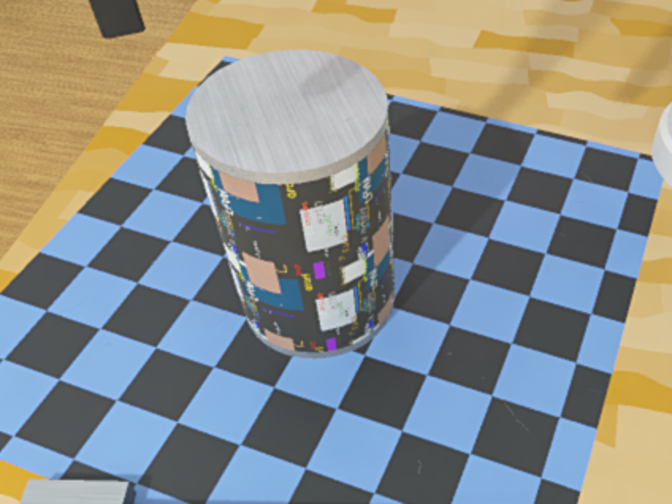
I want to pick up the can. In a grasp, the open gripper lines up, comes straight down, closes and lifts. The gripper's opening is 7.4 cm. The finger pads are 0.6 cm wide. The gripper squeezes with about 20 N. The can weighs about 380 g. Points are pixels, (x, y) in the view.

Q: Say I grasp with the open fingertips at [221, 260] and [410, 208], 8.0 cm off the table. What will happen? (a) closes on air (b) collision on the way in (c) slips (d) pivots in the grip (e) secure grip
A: c
